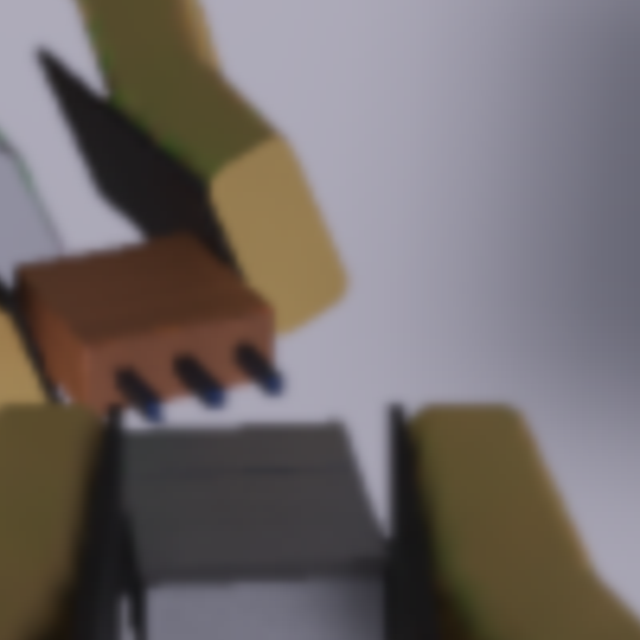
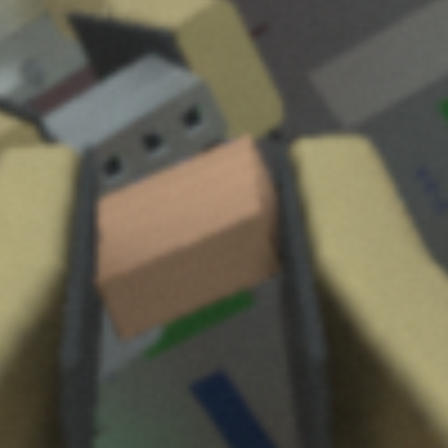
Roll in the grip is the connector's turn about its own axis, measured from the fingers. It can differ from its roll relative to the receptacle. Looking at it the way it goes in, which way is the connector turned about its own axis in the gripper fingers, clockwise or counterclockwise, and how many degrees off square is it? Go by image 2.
22° counterclockwise
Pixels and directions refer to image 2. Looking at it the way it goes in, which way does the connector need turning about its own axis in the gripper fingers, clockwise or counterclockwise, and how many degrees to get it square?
22° clockwise
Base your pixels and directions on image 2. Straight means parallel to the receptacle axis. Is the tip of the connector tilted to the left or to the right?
The tip is tilted to the right.
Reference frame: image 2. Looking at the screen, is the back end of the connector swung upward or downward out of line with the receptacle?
downward
